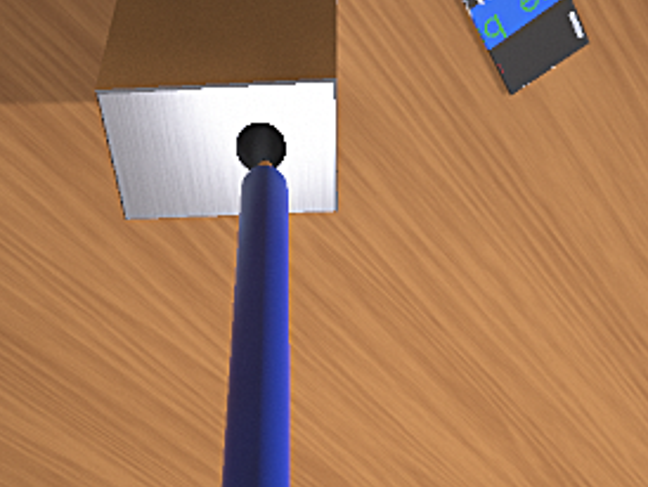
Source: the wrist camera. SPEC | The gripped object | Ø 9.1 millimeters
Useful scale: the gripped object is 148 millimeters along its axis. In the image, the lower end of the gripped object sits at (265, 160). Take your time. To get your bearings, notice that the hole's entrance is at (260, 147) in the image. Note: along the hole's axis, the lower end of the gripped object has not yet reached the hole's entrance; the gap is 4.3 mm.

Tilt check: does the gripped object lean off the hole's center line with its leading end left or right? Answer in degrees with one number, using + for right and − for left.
-0.8

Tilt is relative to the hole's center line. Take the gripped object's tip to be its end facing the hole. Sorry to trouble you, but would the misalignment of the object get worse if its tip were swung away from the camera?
Yes

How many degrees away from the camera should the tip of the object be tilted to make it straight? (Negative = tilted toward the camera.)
-8.6°

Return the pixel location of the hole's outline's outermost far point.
(259, 173)

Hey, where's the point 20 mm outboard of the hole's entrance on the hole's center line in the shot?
(256, 207)

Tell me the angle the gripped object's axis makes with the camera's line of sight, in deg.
22.0

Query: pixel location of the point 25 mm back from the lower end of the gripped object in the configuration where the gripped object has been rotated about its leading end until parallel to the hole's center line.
(260, 238)

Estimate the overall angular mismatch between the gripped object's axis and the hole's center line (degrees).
8.6
